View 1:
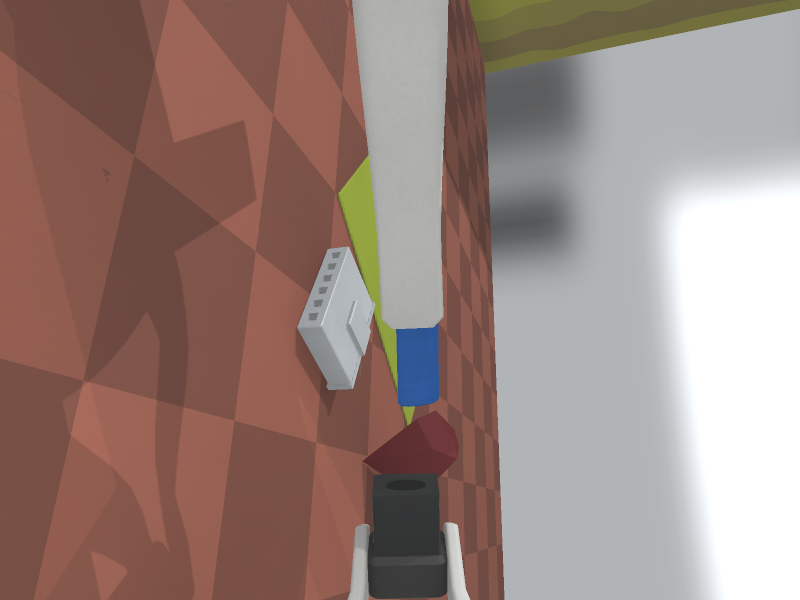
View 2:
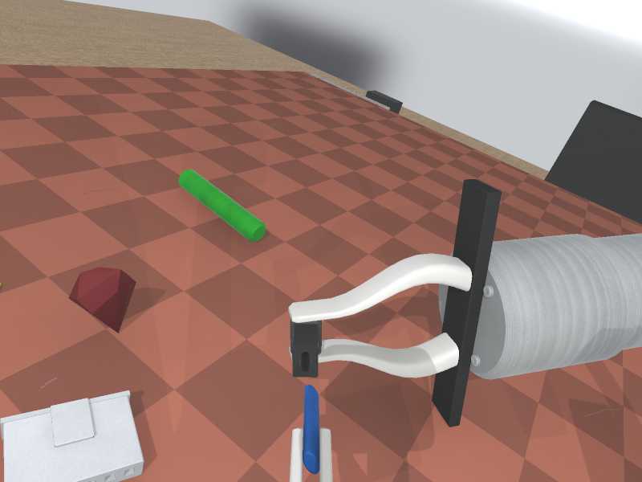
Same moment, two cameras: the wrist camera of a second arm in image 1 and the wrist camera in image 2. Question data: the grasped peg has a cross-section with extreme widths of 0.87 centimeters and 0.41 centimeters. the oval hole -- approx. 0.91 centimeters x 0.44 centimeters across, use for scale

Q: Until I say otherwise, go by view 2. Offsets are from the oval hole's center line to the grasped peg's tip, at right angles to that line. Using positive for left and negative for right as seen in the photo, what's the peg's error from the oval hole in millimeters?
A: -2.5 mm

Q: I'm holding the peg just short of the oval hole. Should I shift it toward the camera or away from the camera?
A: I should shift it away from the camera.

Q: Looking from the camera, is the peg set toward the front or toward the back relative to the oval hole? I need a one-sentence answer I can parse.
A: It is set toward the front.

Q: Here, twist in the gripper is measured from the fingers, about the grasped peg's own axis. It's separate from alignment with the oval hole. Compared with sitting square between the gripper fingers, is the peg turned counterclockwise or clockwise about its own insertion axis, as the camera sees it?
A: Counterclockwise

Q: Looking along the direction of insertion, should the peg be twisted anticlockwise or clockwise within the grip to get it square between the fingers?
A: clockwise

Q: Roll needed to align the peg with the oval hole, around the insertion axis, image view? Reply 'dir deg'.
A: cw 18

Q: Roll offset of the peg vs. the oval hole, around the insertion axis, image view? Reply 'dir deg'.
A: ccw 18
